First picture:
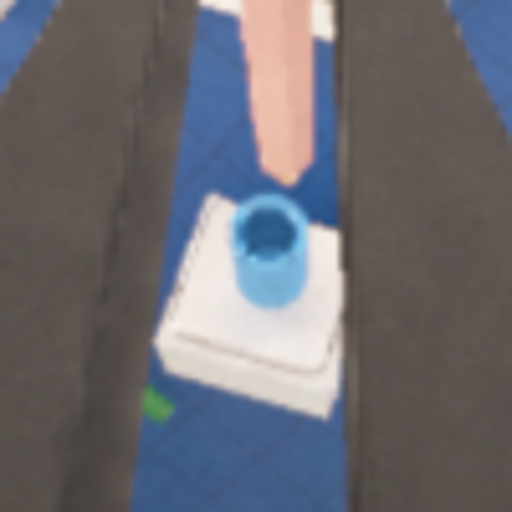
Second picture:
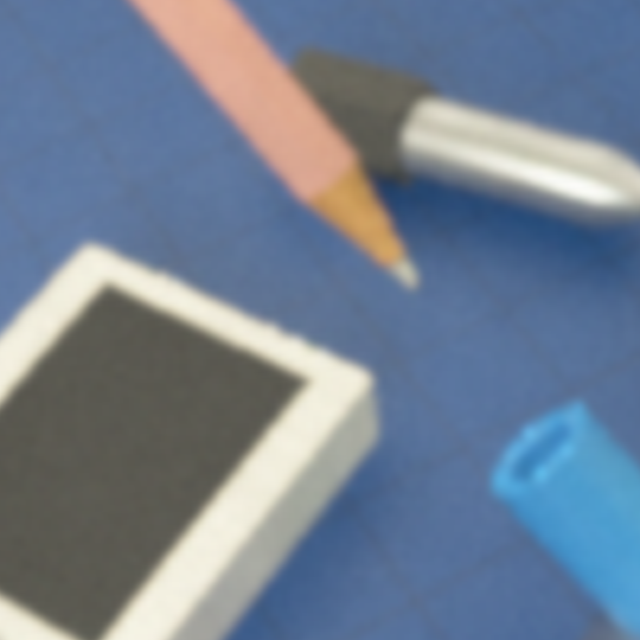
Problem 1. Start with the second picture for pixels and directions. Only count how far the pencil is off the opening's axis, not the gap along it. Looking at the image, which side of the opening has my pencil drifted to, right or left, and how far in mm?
Right, 3.2 mm

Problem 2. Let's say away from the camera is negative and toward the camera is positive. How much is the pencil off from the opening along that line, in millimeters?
-3.0 mm

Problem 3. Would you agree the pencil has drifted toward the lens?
No

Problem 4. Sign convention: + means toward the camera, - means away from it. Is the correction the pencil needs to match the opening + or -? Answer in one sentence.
The correction is +.

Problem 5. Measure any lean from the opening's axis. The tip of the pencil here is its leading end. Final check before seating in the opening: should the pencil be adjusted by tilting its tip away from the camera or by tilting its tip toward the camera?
It should be adjusted by tilting its tip 4° toward the camera.

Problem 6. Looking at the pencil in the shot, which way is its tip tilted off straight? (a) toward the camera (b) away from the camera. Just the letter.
b

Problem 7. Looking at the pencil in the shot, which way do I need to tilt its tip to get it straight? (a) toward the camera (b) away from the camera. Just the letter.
a

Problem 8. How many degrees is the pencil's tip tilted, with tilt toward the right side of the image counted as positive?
-4°

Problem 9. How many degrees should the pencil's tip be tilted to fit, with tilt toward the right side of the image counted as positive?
4°
